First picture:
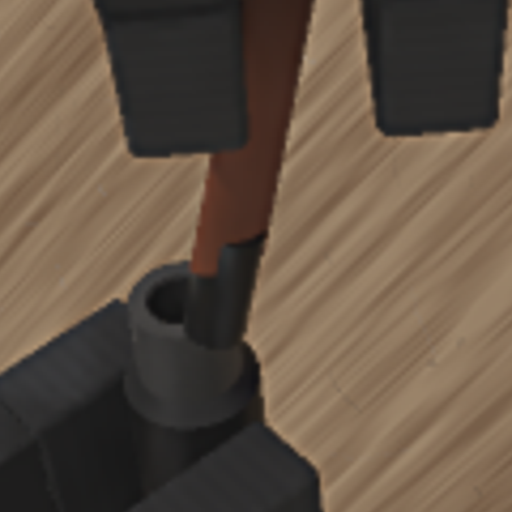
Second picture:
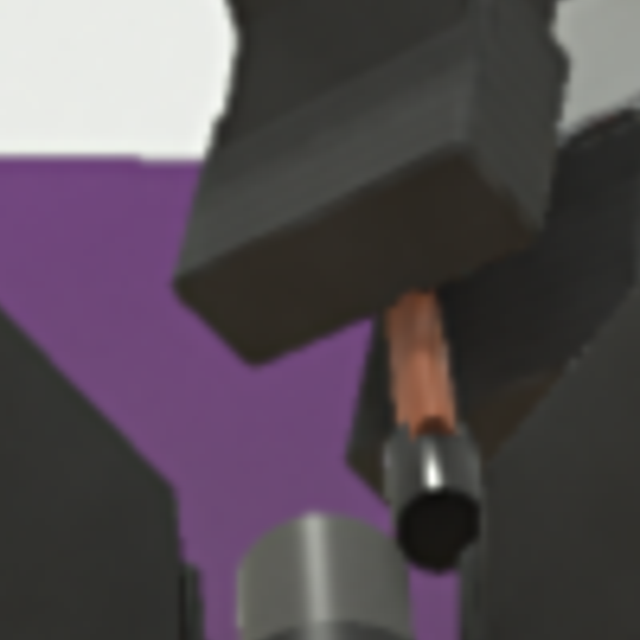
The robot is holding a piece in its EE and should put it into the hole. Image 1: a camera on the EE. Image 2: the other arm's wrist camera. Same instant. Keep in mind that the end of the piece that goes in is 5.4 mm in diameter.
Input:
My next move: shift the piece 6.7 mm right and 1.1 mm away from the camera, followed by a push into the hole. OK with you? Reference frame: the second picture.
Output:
Not yet. That move goes the wrong way. Swing the piece's rear end 17° towards the camera, pivoting on its tip. Move the piece 6.7 mm left and 1.1 mm away from the camera. Then push it straight in.
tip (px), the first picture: [213, 331]
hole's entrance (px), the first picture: [181, 298]
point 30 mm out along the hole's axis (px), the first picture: [143, 21]
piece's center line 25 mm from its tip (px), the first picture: [263, 71]
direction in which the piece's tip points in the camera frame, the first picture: [-0.18, 0.85, 0.50]
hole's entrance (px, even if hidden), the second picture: [323, 581]
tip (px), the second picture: [441, 531]
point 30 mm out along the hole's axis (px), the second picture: [300, 250]
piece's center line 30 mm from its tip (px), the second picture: [414, 335]
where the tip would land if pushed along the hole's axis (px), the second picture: [444, 555]
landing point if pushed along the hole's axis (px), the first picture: [215, 347]
